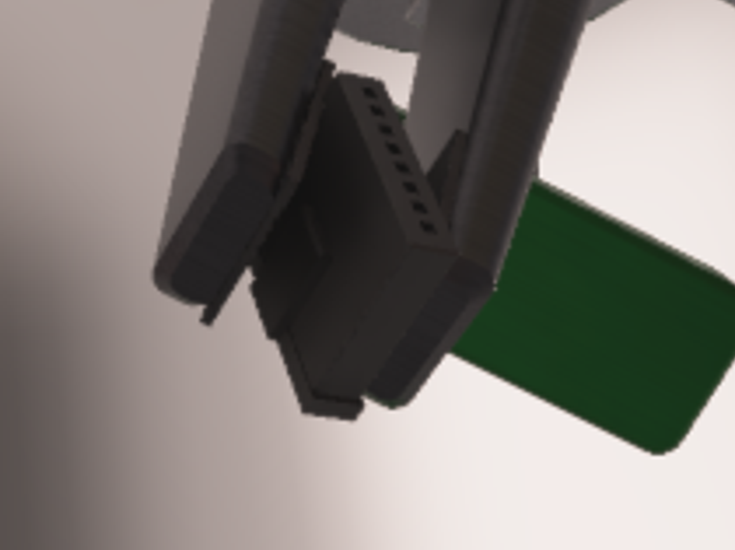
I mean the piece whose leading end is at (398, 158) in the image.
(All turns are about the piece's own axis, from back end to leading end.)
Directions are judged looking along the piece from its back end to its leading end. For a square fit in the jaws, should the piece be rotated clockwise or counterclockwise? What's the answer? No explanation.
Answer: counterclockwise
